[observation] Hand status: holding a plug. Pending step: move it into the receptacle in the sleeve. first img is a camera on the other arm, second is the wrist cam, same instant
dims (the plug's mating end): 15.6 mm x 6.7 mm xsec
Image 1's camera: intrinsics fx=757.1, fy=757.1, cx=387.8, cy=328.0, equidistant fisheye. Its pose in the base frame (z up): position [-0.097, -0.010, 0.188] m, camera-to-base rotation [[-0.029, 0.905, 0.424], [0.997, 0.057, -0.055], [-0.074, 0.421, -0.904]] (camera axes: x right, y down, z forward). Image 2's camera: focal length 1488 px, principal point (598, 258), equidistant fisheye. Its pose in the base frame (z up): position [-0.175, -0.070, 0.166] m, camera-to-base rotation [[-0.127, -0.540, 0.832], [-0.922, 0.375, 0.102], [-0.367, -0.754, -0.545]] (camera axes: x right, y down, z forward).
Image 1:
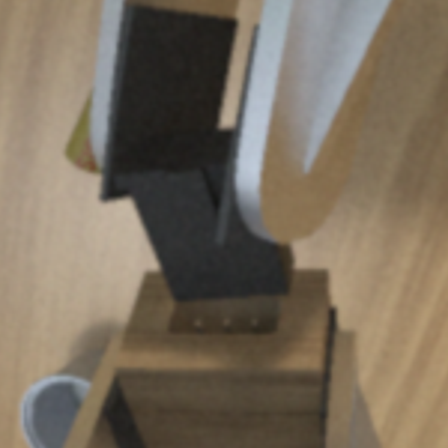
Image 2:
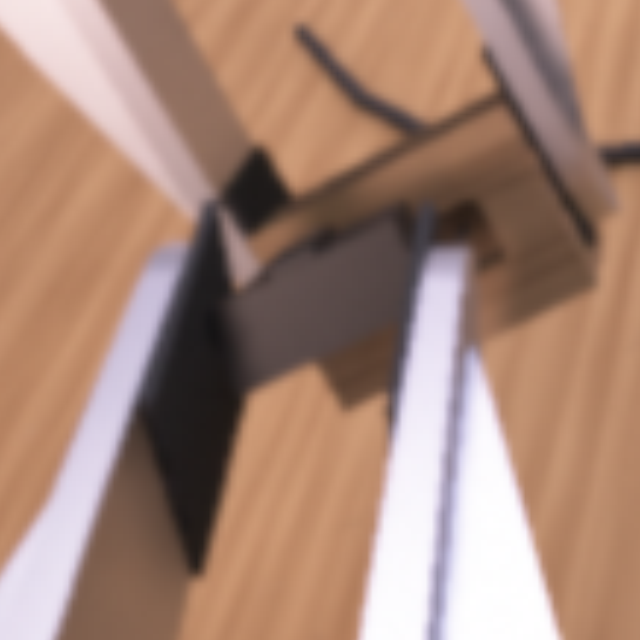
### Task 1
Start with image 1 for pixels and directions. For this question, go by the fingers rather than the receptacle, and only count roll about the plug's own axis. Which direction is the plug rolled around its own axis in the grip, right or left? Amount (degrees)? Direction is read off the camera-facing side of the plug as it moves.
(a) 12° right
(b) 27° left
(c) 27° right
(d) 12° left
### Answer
c
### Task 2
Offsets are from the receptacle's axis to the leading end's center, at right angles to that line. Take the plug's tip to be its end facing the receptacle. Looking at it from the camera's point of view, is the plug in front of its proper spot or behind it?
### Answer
front
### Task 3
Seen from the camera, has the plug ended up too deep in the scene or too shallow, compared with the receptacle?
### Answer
Too shallow
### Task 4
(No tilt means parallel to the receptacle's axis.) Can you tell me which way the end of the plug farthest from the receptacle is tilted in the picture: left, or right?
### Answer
Left
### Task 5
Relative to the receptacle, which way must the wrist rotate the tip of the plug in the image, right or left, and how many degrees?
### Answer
Left, 6 degrees
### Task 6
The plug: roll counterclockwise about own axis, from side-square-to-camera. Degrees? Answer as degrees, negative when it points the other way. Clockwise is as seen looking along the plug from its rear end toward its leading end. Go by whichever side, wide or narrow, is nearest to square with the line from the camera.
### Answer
-22
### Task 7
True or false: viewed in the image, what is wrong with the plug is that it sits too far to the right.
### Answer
True
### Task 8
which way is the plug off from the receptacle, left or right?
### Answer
right
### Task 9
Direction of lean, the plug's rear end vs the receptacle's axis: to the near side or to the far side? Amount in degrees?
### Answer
1° to the near side
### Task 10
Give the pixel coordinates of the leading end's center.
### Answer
(234, 281)
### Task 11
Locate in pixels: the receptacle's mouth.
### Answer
(224, 315)
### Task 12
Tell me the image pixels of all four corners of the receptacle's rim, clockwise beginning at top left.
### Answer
(175, 298), (282, 298), (277, 333), (166, 333)
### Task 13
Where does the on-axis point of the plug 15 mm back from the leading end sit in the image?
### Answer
(204, 190)
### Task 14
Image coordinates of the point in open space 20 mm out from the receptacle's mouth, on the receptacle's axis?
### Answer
(201, 203)
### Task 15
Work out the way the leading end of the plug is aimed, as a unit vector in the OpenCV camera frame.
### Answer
[0.10, 0.66, 0.75]
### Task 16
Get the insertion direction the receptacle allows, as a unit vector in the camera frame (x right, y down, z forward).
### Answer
[0.00, 0.69, 0.72]
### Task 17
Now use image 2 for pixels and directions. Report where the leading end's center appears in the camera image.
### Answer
(346, 267)
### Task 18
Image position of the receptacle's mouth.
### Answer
(420, 263)
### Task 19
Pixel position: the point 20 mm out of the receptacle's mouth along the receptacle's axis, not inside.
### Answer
(389, 319)
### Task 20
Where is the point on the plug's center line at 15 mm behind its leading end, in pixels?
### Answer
(324, 296)
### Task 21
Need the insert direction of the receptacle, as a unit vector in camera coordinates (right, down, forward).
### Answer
[0.01, -0.23, 0.97]
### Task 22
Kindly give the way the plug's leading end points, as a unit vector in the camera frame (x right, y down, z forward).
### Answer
[-0.05, -0.15, 0.99]
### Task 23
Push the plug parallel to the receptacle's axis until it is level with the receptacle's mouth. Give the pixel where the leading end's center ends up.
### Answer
(365, 241)
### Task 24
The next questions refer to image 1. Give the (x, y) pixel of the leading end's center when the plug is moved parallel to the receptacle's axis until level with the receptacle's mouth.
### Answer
(245, 338)
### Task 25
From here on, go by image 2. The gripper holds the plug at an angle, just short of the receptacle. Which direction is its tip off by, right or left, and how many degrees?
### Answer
Left, 4 degrees
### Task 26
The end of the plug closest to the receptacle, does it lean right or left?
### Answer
It leans left.
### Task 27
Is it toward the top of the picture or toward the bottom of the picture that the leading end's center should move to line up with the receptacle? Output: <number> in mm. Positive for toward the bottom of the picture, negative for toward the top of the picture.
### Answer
2.3
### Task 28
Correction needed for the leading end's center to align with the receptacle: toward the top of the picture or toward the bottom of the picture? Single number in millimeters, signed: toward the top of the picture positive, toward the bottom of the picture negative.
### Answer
-2.3
